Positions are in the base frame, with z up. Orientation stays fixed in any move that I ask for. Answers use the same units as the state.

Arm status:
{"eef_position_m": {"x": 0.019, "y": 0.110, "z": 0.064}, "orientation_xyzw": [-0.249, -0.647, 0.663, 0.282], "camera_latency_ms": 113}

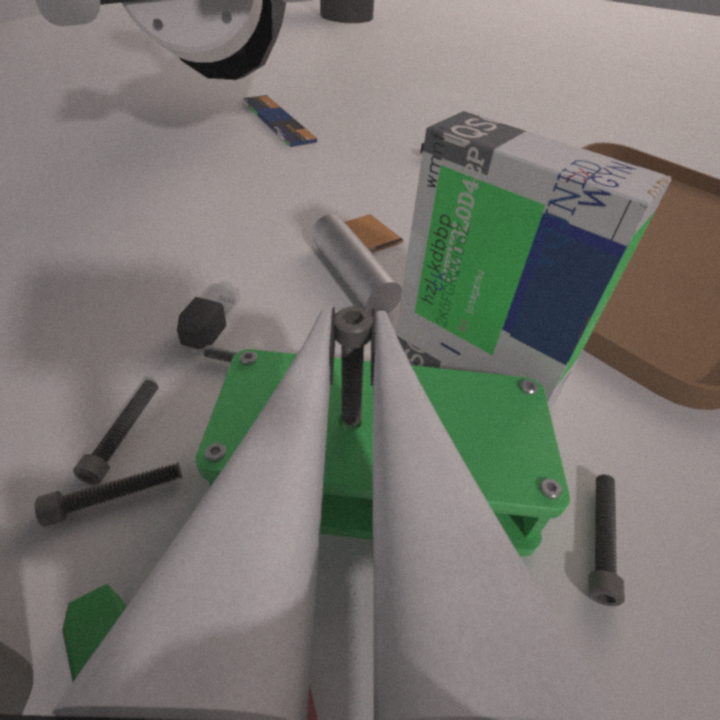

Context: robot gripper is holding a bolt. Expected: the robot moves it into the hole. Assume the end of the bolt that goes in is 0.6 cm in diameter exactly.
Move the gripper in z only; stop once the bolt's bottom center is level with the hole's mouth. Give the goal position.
{"x": 0.019, "y": 0.110, "z": 0.064}

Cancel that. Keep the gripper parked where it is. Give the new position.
{"x": 0.019, "y": 0.110, "z": 0.064}

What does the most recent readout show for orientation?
[-0.249, -0.647, 0.663, 0.282]
